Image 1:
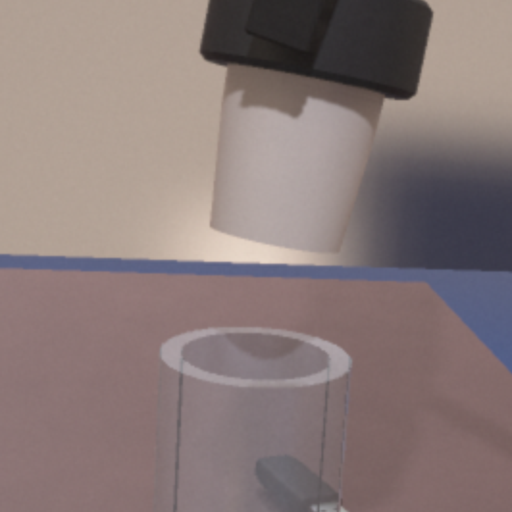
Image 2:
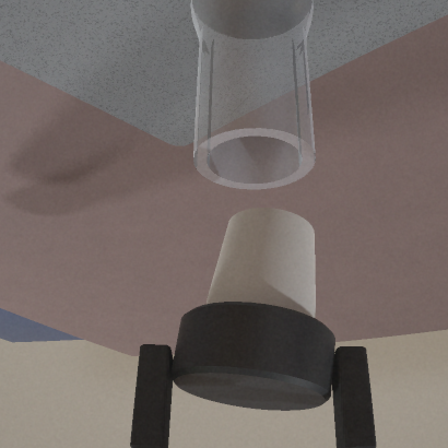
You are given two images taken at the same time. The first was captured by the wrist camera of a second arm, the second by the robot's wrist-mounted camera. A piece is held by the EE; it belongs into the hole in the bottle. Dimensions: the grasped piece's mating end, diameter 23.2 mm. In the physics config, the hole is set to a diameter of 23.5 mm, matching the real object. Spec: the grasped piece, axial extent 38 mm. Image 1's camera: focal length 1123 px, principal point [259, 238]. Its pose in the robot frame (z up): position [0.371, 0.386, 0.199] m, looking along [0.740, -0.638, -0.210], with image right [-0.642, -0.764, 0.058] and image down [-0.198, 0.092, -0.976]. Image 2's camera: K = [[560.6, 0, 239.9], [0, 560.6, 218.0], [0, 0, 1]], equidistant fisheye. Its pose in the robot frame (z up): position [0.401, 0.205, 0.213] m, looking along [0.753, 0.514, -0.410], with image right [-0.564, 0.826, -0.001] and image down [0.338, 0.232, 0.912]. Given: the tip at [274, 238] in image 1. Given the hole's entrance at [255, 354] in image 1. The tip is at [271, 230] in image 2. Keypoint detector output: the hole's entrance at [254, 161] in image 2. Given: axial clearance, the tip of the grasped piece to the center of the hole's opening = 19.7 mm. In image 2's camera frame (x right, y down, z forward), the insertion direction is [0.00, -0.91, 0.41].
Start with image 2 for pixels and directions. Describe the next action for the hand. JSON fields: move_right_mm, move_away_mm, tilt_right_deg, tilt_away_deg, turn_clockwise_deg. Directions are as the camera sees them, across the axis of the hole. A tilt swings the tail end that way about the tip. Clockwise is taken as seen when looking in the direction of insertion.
{"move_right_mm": -3.6, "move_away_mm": 2.6, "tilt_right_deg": 8, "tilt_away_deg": 6, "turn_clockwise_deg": 0}
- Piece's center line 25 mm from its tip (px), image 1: [307, 73]
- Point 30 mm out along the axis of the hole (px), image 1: [267, 165]
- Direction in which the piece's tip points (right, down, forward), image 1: [-0.19, 0.98, 0.10]
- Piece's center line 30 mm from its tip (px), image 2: [254, 357]
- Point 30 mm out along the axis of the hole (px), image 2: [255, 277]
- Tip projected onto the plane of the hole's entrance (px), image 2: [269, 156]
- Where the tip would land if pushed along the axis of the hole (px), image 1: [266, 364]

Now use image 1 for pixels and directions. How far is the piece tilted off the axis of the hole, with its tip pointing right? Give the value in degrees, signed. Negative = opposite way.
-8
